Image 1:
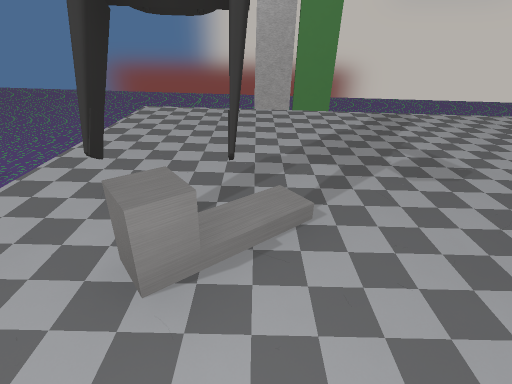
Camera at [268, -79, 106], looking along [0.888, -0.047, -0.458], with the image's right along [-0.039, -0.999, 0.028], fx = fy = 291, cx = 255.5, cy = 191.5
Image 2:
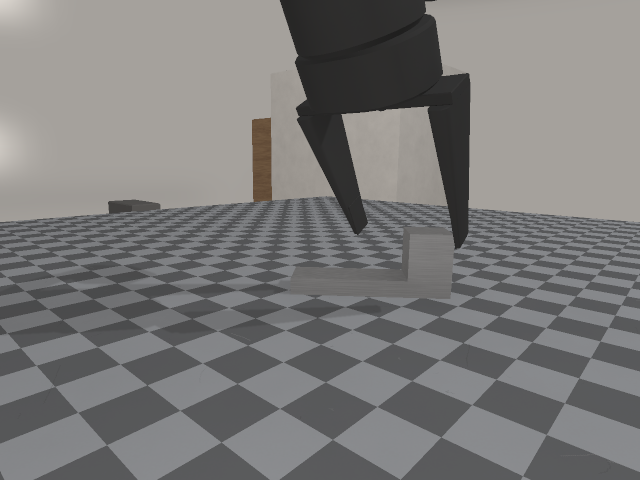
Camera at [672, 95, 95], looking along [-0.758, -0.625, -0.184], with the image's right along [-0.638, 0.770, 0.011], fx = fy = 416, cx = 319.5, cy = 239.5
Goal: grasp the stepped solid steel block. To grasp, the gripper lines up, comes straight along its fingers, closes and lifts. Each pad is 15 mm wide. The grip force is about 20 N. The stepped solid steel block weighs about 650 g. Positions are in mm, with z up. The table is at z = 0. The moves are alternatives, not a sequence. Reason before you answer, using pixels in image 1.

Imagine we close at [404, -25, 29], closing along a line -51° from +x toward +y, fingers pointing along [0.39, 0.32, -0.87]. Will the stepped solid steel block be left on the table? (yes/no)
Open fingertips: [62, 226] and [198, 184]
Their height above the table: 29 mm
Way in: clear.
The fingers overlap it by 25 mm from their tips.
Width at the pads: 31 mm
Once gripped, the pads press on it head-on.
Weight: about 650 g
Center of mass: [199, 224]
The pads can hold that.
Answer: no

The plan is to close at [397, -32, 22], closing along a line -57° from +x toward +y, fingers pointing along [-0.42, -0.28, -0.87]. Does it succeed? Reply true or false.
Open fingertips: [72, 243] and [212, 202]
Their height above the table: 22 mm
Way in: clear.
The fingers overlap it by 25 mm from their tips.
Width at the pads: 31 mm
Once gripped, the pads press on it head-on.
Weight: about 650 g
Center of mass: [199, 224]
The pads can hold that.
Answer: true

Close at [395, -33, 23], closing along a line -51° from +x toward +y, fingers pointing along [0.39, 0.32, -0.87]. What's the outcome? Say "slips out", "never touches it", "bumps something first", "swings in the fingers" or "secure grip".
Open fingertips: [72, 248] and [210, 199]
Their height above the table: 23 mm
Way in: clear.
The fingers overlap it by 31 mm from their tips.
Width at the pads: 31 mm
Once gripped, the pads press on it head-on.
Weight: about 650 g
Center of mass: [199, 224]
The pads can hold that.
Answer: secure grip
